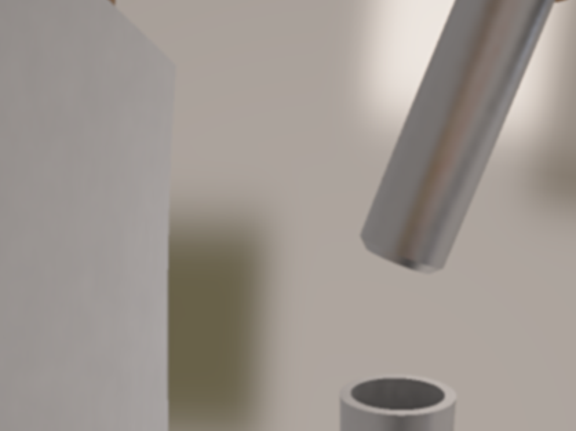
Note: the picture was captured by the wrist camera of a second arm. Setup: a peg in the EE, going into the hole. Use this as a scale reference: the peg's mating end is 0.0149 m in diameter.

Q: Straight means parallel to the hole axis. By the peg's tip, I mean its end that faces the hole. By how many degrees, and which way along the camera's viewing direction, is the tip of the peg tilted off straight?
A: 2.0° toward the camera
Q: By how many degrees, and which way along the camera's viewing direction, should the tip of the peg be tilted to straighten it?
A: 2.0° away from the camera
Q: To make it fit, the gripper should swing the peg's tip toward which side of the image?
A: Right
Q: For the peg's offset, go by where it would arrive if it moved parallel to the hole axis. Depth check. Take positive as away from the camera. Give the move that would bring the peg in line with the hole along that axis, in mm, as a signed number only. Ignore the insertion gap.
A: -5.1
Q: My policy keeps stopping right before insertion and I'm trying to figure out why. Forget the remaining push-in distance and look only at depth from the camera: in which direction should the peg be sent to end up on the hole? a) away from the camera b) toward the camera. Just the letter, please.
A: b
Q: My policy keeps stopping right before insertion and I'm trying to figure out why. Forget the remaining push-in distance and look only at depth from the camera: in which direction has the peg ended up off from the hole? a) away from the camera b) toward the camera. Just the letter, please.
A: a
